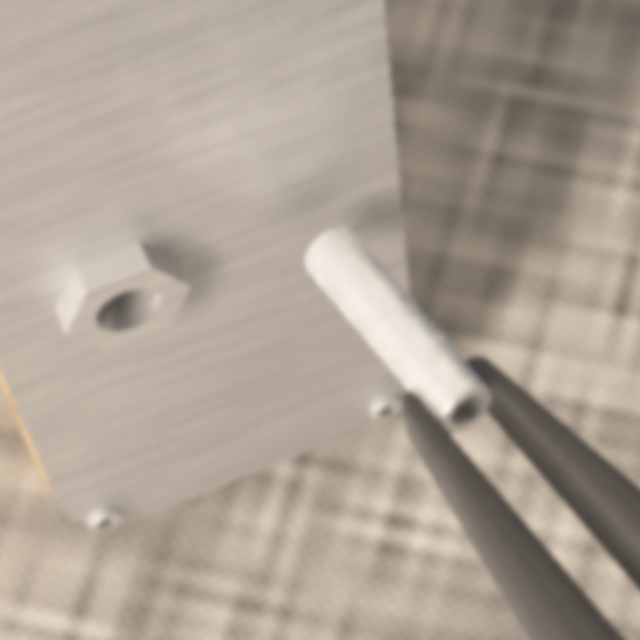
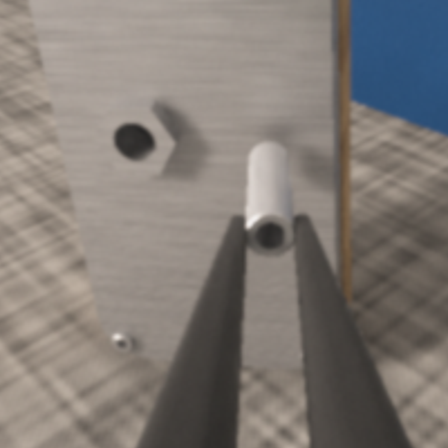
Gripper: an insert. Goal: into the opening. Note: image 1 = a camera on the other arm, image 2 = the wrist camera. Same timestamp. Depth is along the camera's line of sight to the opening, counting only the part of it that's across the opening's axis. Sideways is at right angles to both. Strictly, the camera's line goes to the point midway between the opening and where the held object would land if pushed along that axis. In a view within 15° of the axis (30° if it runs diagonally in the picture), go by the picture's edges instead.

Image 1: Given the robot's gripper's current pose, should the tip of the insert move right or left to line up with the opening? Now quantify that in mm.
Left, 26 mm
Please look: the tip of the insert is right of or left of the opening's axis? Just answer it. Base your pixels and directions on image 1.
Right
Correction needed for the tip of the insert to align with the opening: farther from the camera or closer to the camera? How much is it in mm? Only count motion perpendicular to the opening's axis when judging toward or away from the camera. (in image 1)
Closer, 6 mm
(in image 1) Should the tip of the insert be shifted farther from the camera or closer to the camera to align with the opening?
Closer
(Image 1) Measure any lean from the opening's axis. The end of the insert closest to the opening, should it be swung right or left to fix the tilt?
It should be swung right.
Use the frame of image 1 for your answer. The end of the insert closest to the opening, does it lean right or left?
It leans left.
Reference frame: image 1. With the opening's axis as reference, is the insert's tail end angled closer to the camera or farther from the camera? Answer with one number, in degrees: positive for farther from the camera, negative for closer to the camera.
-7
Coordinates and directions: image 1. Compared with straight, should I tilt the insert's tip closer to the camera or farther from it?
Closer to the camera.
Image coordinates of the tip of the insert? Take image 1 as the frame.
(330, 250)
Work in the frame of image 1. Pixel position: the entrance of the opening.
(128, 310)
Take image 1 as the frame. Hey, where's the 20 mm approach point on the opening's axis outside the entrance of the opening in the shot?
(185, 439)
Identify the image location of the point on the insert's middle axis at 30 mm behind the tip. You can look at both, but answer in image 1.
(460, 403)
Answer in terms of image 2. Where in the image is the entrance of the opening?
(134, 142)
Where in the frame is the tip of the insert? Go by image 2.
(269, 160)
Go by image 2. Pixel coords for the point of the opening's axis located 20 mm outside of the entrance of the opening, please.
(96, 196)
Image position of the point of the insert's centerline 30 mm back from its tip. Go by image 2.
(270, 231)
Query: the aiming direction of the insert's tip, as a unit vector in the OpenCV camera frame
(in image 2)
[-0.03, -0.36, 0.93]
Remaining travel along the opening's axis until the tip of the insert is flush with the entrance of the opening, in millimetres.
1 mm
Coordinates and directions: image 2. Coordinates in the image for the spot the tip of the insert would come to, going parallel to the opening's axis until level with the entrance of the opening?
(270, 157)
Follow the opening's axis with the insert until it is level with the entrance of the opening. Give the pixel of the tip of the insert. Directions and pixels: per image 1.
(327, 244)
